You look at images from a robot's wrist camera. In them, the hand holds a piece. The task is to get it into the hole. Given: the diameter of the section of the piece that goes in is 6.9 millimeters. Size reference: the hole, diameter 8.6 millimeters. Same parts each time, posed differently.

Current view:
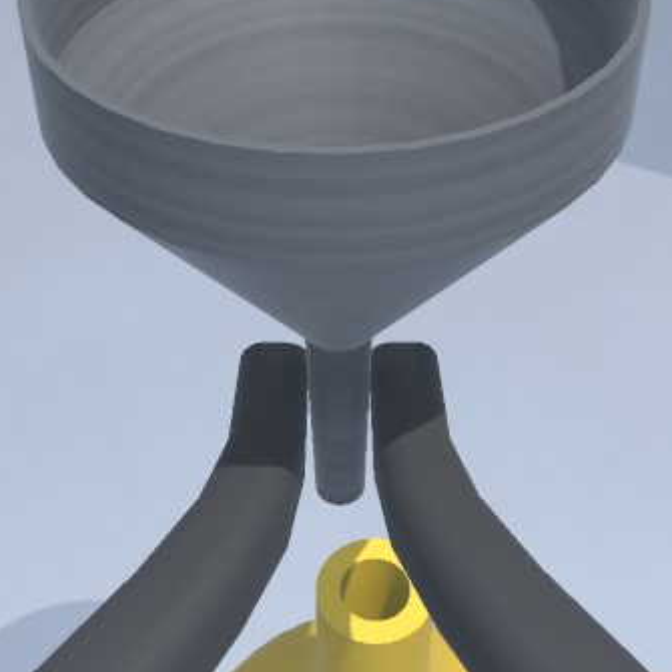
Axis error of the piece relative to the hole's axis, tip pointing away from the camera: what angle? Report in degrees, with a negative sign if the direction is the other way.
-0.9
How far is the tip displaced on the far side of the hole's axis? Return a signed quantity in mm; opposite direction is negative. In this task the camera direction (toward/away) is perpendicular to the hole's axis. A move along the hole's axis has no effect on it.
0.8
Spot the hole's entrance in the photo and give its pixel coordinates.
(375, 589)
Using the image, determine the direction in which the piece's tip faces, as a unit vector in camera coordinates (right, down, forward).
[0.00, 0.80, 0.60]

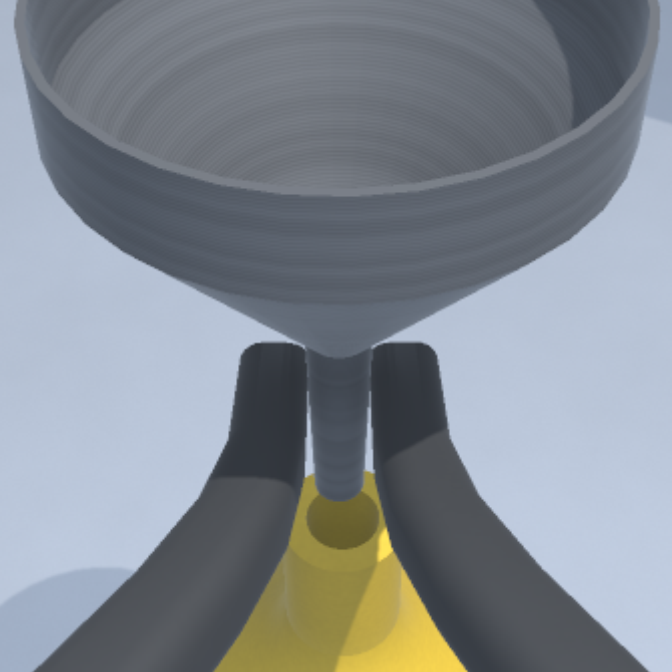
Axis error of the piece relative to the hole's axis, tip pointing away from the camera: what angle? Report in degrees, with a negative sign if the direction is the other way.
0.2
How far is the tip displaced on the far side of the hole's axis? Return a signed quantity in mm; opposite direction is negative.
-0.4
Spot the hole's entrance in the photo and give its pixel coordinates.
(342, 517)
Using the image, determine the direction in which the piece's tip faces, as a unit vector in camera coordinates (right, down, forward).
[0.00, 0.77, 0.64]

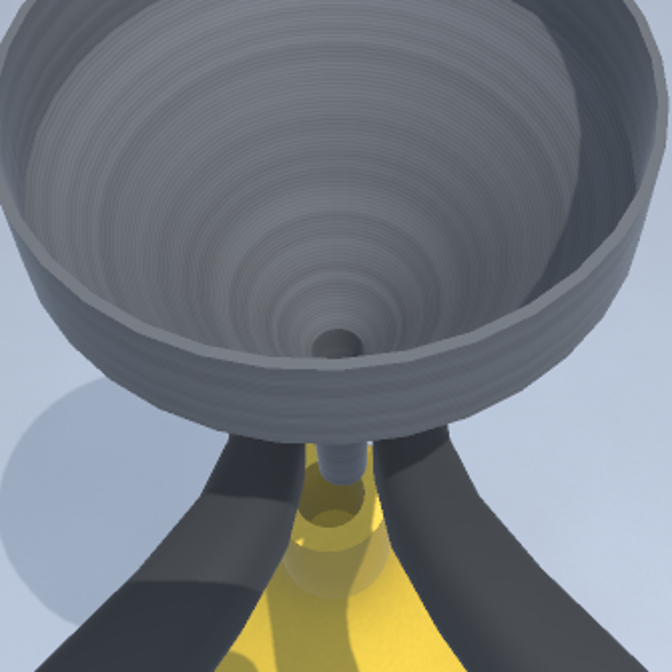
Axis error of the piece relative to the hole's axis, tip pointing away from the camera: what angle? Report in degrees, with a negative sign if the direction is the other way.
-3.4
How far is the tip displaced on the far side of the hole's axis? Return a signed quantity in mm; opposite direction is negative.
-0.2
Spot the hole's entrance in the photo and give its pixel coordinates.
(329, 492)
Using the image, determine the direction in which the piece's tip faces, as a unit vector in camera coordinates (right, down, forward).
[0.02, 0.64, 0.77]

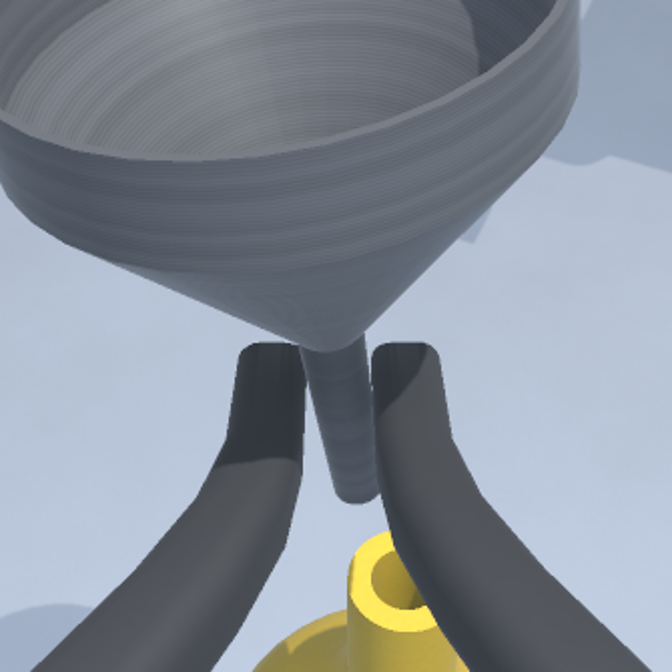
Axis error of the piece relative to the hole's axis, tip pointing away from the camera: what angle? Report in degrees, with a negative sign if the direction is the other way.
-0.6
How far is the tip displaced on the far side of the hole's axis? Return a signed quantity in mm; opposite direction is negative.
-1.7
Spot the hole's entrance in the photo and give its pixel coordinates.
(405, 578)
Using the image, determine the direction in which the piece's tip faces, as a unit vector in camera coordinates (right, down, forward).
[0.12, 0.79, 0.59]

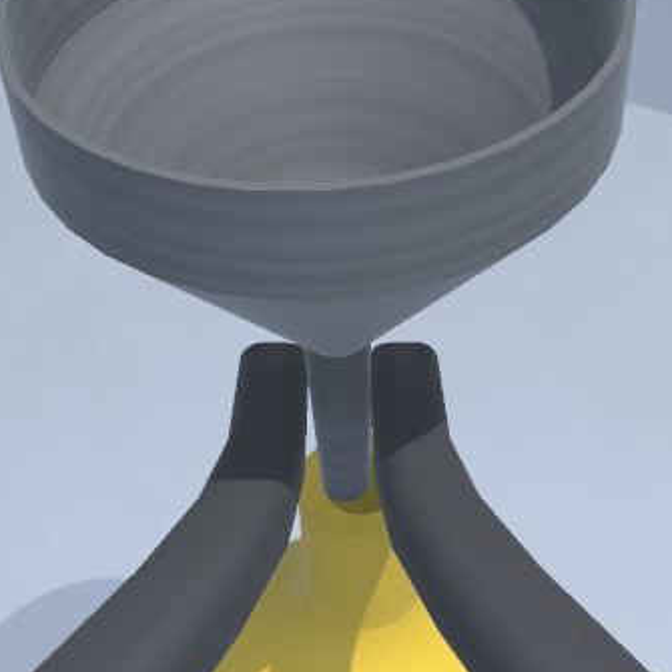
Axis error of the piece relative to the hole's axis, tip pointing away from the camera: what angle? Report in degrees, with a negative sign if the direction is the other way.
0.9
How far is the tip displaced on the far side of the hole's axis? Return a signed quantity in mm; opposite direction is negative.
0.0
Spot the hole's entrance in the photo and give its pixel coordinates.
(361, 482)
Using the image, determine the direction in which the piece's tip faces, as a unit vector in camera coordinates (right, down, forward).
[0.04, 0.77, 0.63]

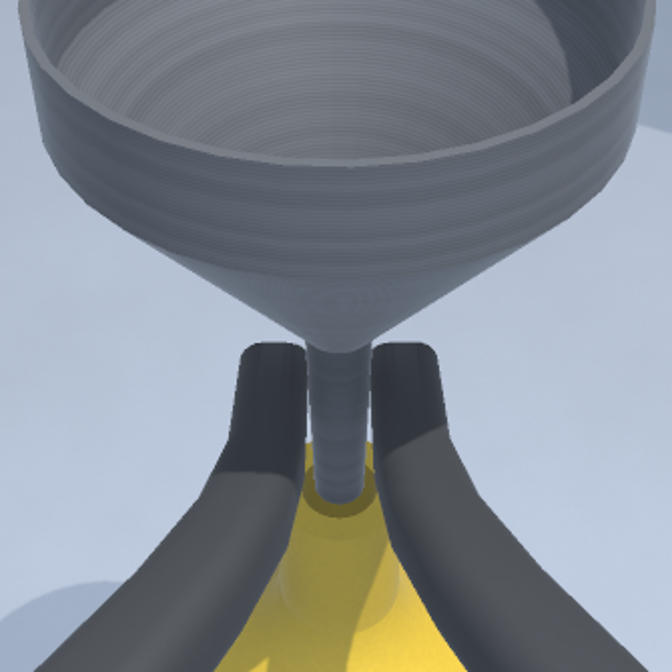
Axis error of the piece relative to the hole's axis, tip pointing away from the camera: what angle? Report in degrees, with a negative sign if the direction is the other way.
0.0
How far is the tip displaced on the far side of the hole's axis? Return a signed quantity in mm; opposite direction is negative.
0.0
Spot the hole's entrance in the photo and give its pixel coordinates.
(339, 486)
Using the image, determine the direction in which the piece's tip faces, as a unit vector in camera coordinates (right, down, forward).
[0.00, 0.79, 0.61]

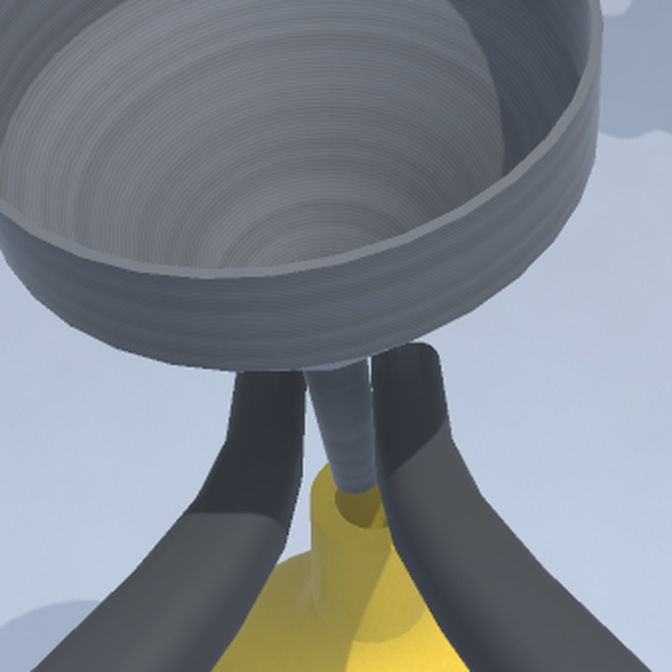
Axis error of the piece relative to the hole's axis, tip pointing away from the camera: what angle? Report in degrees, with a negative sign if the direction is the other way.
7.1
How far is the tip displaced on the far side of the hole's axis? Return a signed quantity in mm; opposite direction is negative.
0.7
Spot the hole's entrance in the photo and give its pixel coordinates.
(372, 497)
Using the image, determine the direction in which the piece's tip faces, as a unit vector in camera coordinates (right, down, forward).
[0.11, 0.71, 0.70]

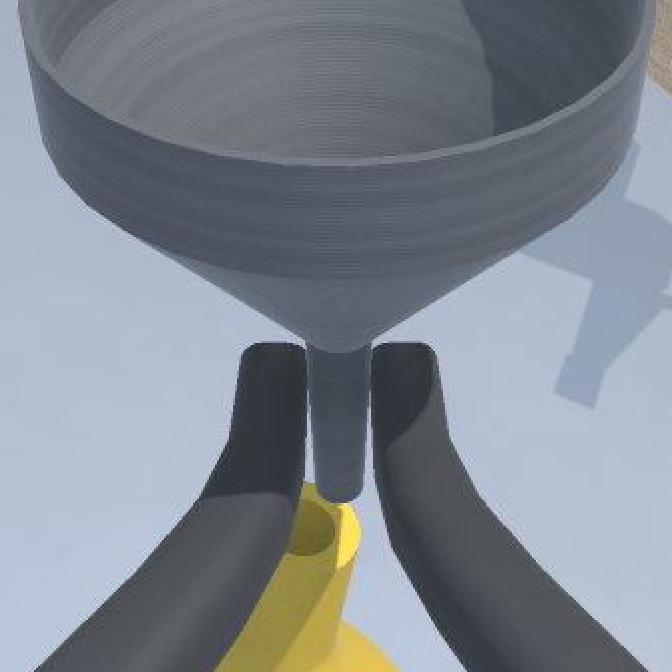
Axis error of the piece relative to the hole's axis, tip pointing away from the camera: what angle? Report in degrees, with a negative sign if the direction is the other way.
7.3
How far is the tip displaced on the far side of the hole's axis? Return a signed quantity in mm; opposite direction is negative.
-1.6
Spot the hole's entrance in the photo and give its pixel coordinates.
(300, 526)
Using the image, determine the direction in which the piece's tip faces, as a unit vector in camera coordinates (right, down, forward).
[0.00, 0.79, 0.61]
